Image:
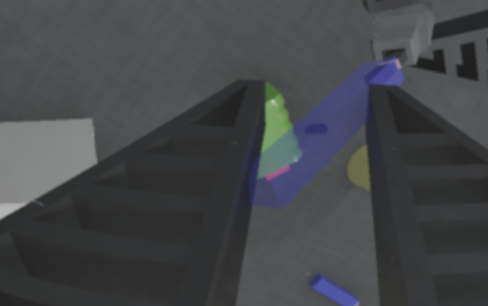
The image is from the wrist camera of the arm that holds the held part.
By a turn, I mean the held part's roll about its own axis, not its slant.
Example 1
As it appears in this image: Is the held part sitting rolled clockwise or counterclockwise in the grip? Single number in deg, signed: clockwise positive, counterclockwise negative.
-30
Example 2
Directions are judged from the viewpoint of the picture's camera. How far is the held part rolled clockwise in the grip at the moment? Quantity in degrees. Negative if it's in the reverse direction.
-30
